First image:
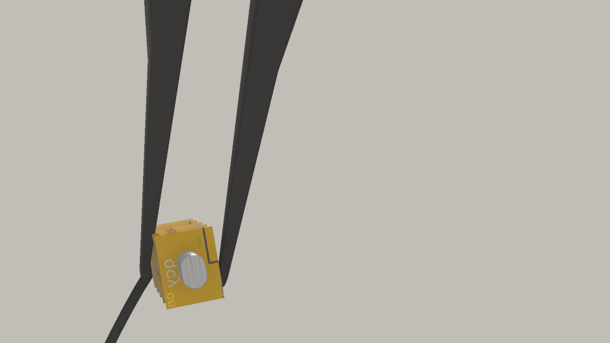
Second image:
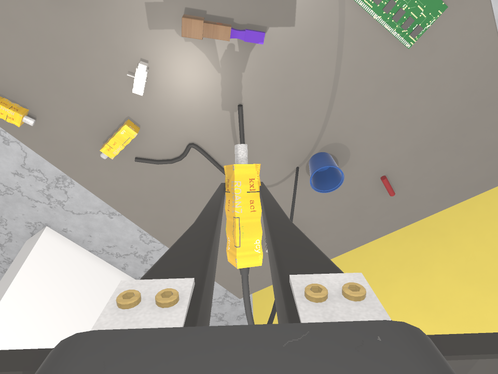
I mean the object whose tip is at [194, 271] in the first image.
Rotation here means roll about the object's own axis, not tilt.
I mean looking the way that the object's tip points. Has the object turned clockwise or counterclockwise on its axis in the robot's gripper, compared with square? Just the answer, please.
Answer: clockwise
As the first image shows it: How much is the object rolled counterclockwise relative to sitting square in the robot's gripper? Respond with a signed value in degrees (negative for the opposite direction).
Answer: +19
